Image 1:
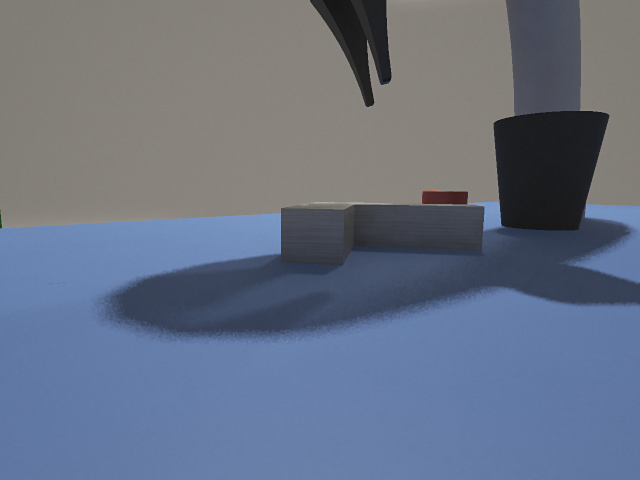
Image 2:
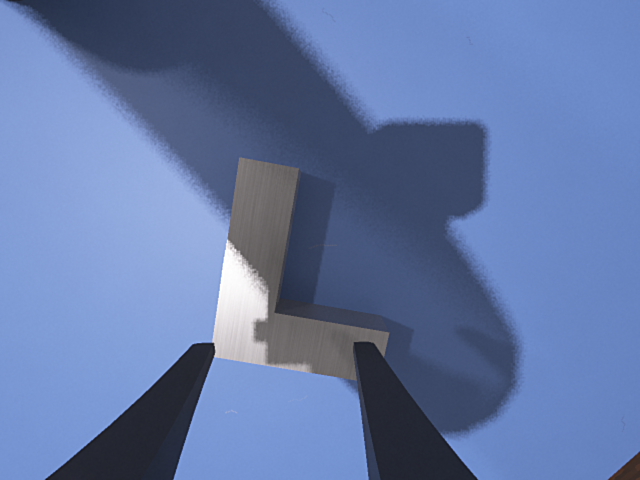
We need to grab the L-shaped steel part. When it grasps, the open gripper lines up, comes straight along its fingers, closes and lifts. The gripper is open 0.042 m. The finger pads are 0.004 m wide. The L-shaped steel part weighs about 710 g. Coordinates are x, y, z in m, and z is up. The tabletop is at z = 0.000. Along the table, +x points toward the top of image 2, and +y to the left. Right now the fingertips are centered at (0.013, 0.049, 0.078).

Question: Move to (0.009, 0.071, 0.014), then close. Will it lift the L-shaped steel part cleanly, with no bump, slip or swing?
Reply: Yes.
